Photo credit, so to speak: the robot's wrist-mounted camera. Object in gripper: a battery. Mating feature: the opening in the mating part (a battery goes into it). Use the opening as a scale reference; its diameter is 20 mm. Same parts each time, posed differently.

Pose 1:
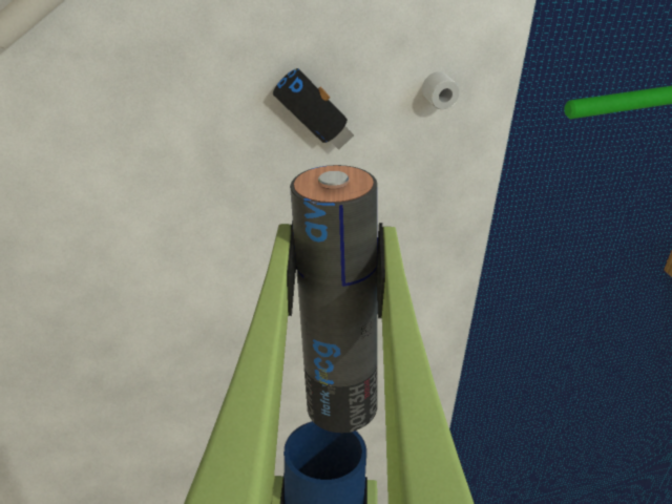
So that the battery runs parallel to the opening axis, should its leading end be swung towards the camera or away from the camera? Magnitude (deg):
0.8 deg towards
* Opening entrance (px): (325, 450)

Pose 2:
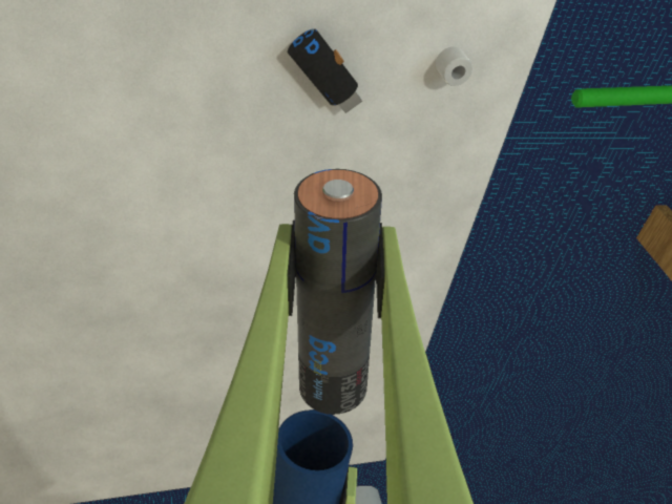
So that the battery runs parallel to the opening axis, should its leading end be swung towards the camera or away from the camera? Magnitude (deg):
4.3 deg towards
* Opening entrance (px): (314, 440)

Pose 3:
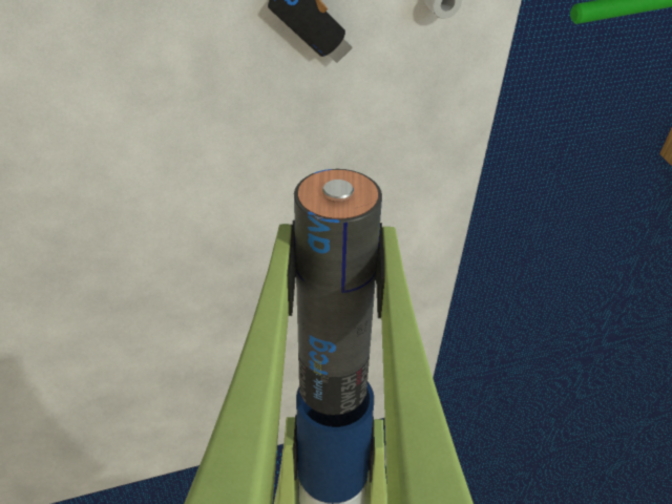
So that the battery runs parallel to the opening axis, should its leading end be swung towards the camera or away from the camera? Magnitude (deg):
0.0 deg
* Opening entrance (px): (335, 397)

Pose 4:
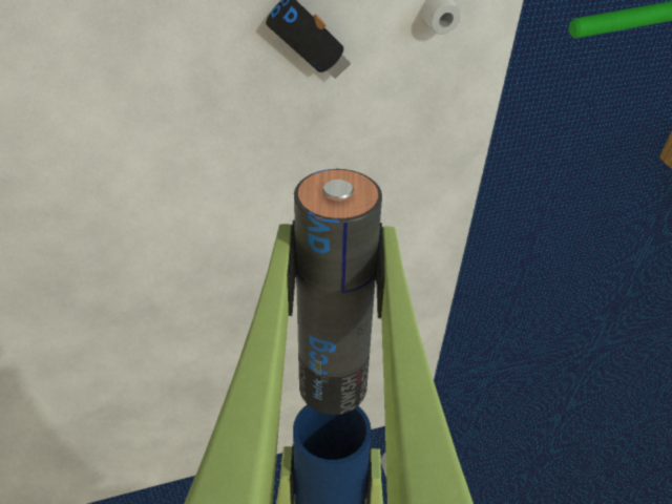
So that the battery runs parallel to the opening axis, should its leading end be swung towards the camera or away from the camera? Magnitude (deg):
0.0 deg
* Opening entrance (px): (332, 429)

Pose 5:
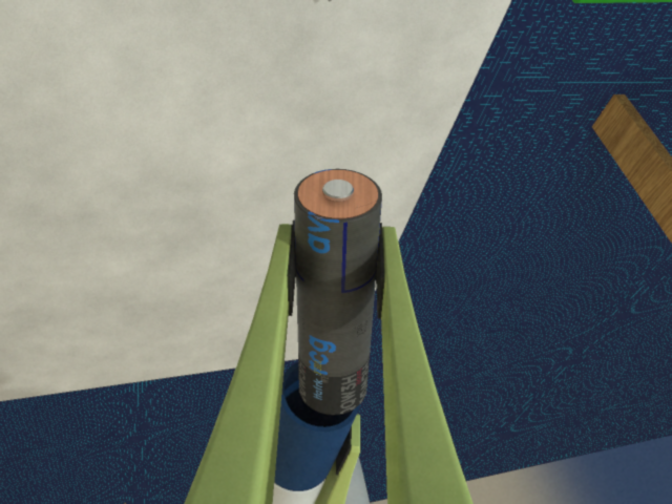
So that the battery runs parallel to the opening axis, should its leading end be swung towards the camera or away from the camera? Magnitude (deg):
3.0 deg away
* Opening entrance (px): (320, 393)

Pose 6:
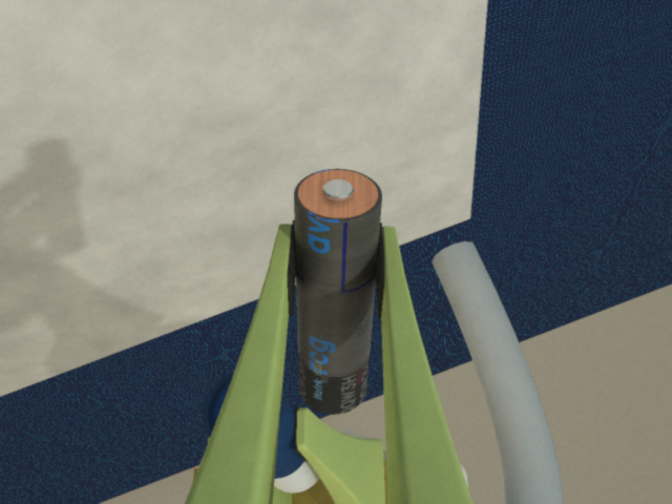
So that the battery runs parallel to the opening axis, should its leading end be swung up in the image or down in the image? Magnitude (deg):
20.0 deg up
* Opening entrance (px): (242, 410)

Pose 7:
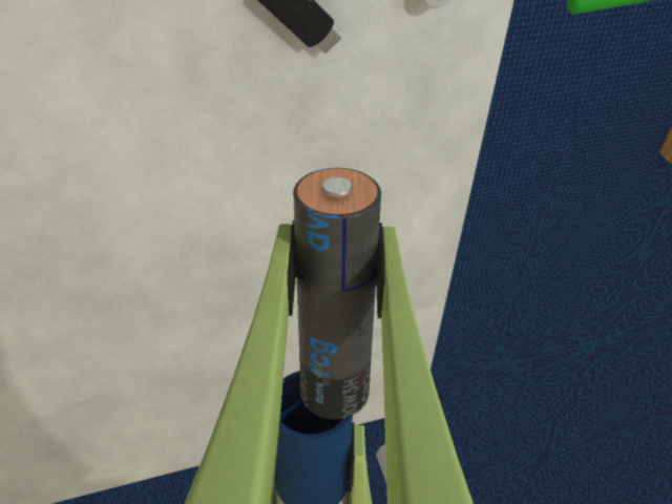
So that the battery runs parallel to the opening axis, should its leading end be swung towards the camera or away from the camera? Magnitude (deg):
2.2 deg away
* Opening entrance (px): (311, 402)

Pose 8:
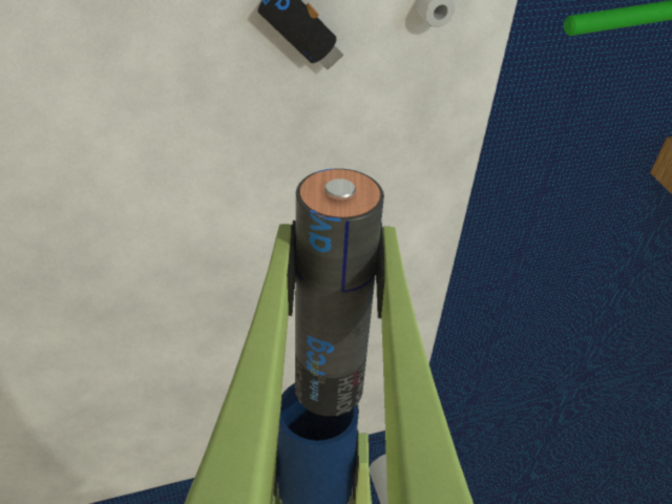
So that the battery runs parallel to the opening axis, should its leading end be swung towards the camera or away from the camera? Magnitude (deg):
0.6 deg towards
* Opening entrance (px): (317, 409)
